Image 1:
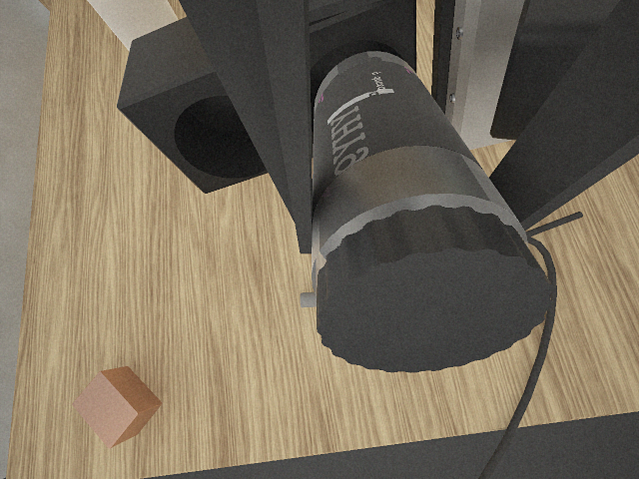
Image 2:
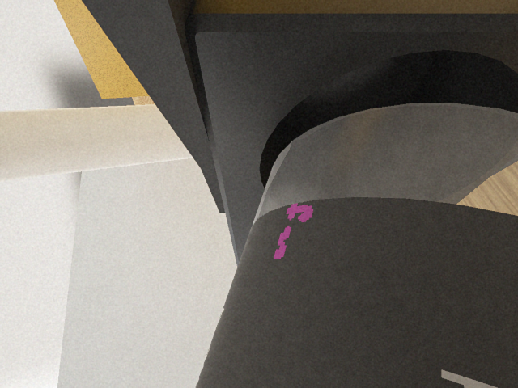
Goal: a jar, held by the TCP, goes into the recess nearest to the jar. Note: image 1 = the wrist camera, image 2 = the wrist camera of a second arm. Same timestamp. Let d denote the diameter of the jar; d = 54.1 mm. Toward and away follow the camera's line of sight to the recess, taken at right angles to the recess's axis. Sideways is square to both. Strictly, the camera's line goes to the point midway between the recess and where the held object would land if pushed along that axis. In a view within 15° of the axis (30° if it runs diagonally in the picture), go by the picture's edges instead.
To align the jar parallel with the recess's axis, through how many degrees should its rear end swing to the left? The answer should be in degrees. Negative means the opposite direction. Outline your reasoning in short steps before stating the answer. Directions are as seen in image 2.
Leading end at (395, 200)
30 mm back along its center line: (385, 361)
If it were straight, that would be at (455, 372)
The difference has a component of 65.1 px to the left
At about 7.34 px/mm, that's 65.1 / 7.34 = 8.9 mm
Its rear end leans asin(8.9 / 30) = 17° that way, so its leading end points to the right
So: -17
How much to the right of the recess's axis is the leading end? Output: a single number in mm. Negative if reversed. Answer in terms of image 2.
1.8
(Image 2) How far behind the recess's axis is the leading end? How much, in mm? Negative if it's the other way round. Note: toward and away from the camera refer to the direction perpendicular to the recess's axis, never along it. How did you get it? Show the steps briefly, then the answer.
Image 2: leading end at (395, 200), recess at (375, 168)
Image 1: leading end at (367, 110), recess at (354, 98)
Let g be the gap along the axis, d the offset away from image 2's camera, and s the offset to the right in image 2
s ≈ 1.8 mm
In image 2 it looks 7.8 mm out along the axis: 0.82 g + 0.58 d - 0.01 s = 7.8
In image 1 it looks 4.2 mm across the axis (right is positive): -0.91 d + 0.42 s = 4.2
Solving: g = 12.2 mm, d = -3.8 mm
So: -3.8
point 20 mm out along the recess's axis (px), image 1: (363, 124)
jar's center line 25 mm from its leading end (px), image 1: (373, 133)
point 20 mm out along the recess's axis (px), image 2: (399, 242)
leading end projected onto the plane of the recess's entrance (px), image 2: (380, 157)
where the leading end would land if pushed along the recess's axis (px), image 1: (361, 95)
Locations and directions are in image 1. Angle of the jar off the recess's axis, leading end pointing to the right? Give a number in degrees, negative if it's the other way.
2
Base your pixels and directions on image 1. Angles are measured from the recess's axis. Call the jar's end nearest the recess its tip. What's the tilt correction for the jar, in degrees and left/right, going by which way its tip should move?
2° left
